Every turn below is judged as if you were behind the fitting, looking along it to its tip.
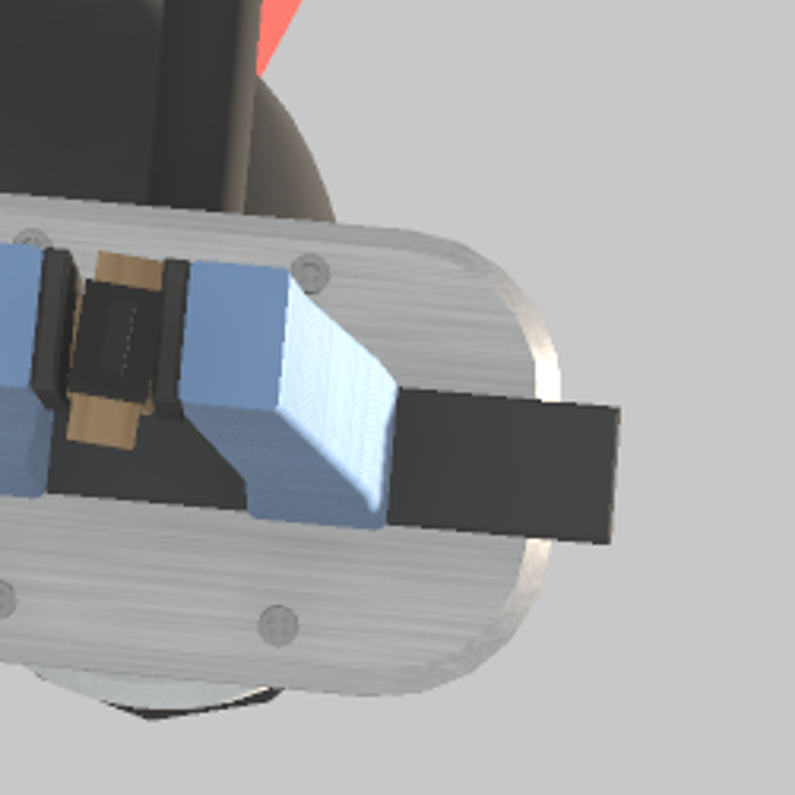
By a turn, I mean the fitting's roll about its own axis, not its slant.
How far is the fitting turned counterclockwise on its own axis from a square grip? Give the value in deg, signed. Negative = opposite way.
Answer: +4.4
